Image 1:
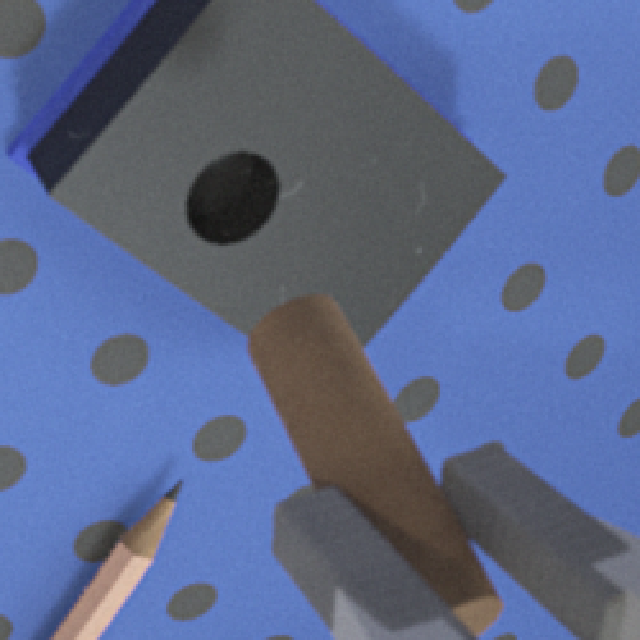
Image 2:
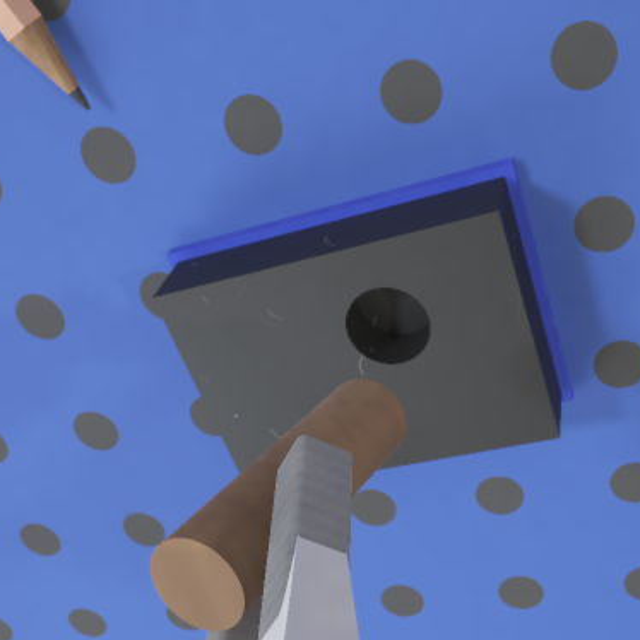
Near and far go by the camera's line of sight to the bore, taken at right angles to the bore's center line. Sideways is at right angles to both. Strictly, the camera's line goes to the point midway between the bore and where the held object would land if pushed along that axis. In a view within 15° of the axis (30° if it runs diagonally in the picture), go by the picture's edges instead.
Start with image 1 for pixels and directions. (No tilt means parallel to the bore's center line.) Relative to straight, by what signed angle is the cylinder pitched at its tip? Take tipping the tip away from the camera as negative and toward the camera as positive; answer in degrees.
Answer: +14°
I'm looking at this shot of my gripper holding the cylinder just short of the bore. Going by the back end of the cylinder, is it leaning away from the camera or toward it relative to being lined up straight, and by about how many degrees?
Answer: Away from the camera, 14°
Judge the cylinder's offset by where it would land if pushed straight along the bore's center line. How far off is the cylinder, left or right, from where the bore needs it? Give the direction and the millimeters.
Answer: 5.3 mm left
